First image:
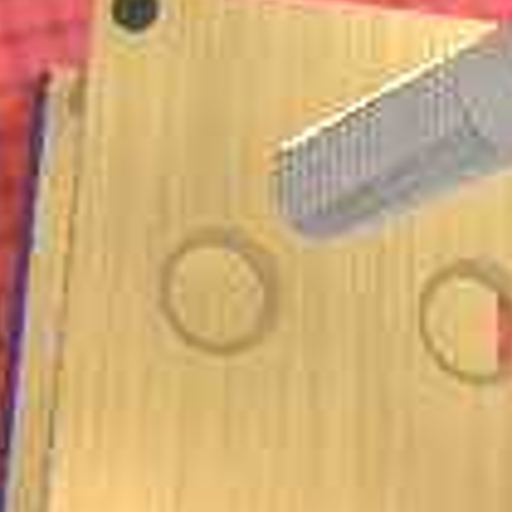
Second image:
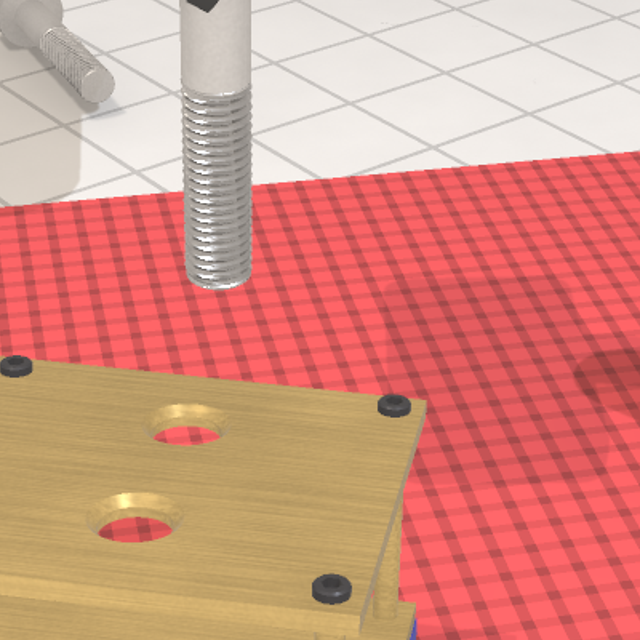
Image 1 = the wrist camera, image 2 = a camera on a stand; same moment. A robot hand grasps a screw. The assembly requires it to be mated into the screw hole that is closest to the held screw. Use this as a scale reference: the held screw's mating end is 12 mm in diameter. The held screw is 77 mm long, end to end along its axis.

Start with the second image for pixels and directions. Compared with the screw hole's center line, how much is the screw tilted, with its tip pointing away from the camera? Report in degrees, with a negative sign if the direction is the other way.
10

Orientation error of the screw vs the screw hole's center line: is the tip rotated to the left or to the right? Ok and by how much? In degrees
right, 1°

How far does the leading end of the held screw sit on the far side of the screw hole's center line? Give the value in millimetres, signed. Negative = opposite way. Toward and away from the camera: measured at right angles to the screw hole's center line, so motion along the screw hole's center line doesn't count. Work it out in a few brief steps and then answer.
The second image: tip at [218, 273], screw hole at [186, 424]
The first image: tip at [315, 188], screw hole at [221, 290]
Let g be the gap along the axis, d the offset away from the second image's camera, and s the offset to the right in the second image
s ≈ 5.7 mm
In the second image it looks 26.6 mm out along the axis: 0.89 g + 0.46 d = 26.6
In the first image it looks 15.1 mm out along the axis: 0.29 g - 0.86 d + 0.41 s = 15.1
Solving: g = 32.0 mm, d = -4.1 mm
So: -4.1

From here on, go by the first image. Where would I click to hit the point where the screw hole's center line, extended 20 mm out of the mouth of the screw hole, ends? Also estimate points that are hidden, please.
[261, 262]

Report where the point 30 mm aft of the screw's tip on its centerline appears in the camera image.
[461, 118]

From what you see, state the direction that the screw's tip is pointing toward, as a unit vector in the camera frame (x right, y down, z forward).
[-0.32, 0.32, 0.89]

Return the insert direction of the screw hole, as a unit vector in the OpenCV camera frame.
[-0.15, 0.32, 0.94]

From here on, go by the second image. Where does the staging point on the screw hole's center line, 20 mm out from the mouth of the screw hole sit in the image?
[186, 325]

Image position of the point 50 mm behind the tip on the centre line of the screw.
[215, 17]

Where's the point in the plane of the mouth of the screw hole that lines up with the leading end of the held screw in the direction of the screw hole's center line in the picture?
[217, 434]

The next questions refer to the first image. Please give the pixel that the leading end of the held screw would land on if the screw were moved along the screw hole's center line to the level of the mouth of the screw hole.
[243, 243]
